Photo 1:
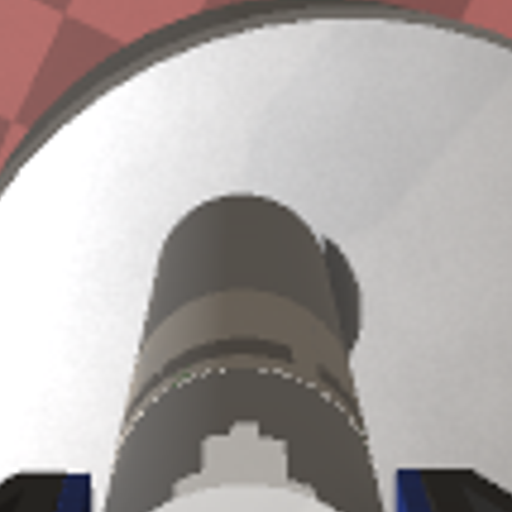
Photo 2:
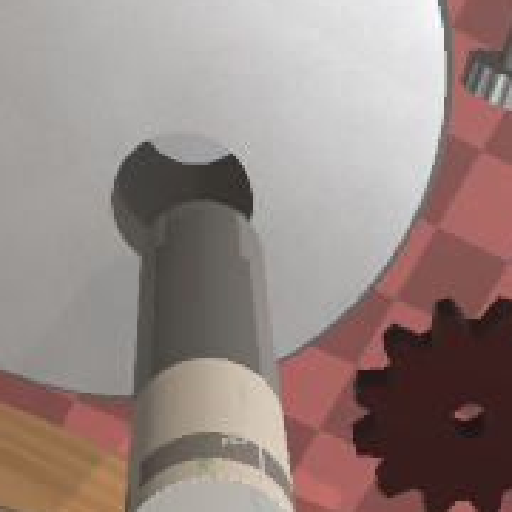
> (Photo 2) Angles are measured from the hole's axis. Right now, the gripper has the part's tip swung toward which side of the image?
Left
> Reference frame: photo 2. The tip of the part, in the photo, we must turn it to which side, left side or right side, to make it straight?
right
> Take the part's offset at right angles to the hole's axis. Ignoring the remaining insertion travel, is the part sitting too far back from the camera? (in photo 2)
Yes.
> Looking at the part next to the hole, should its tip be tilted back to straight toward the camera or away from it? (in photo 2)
Its tip should be tilted back toward the camera.
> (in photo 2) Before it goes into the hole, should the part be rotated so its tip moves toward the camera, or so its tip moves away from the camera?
It should be rotated so its tip moves toward the camera.
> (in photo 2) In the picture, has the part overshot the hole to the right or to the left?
It has overshot to the right.
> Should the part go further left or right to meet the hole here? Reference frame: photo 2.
left
